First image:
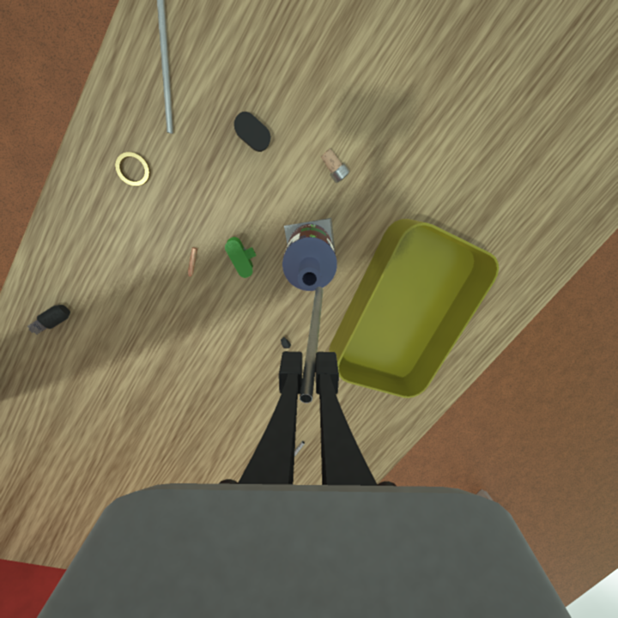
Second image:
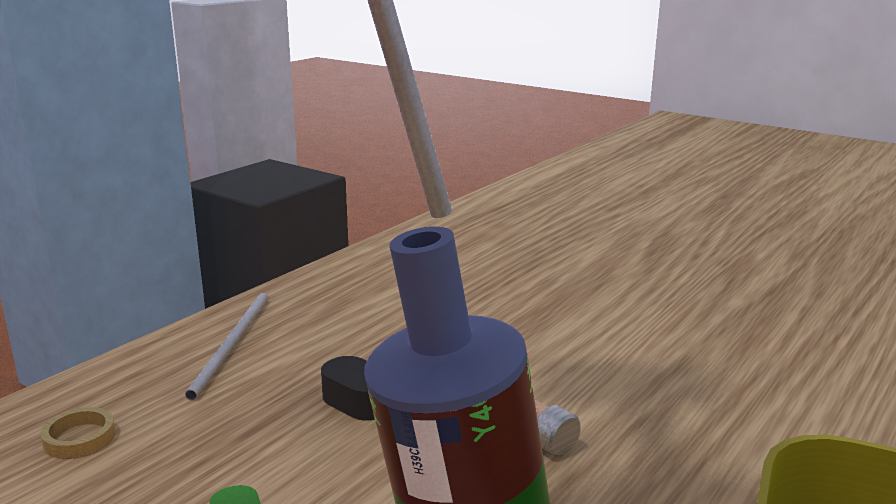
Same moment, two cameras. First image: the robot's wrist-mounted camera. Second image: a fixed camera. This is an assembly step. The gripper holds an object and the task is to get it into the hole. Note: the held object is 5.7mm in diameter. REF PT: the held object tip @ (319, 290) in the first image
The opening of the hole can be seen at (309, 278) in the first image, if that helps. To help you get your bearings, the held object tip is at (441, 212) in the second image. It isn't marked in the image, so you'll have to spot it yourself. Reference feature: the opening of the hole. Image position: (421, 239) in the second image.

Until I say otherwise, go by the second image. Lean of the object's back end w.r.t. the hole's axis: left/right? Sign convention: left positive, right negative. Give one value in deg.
5
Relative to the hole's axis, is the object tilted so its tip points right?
Yes
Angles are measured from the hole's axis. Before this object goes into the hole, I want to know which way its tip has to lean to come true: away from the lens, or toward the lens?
Toward the lens
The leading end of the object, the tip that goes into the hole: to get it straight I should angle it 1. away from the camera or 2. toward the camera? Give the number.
2
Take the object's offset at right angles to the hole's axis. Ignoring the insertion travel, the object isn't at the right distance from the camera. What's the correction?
Move it farther from the camera.
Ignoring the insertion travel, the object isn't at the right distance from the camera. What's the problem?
It's too close to the camera.
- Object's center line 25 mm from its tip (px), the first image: (317, 307)
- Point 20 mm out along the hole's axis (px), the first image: (309, 288)
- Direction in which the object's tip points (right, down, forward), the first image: [0.09, -0.51, 0.86]
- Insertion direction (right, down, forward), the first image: [0.01, -0.41, 0.91]
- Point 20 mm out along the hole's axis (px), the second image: (407, 169)
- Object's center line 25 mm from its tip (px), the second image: (415, 123)
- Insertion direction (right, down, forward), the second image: [0.17, 0.91, 0.39]
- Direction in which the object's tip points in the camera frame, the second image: [0.25, 0.84, 0.48]
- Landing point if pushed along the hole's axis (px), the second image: (447, 243)
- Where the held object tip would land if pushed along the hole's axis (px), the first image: (319, 286)
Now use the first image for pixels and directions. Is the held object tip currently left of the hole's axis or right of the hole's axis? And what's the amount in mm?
6.9 mm right
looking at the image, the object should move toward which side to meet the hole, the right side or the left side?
the left side
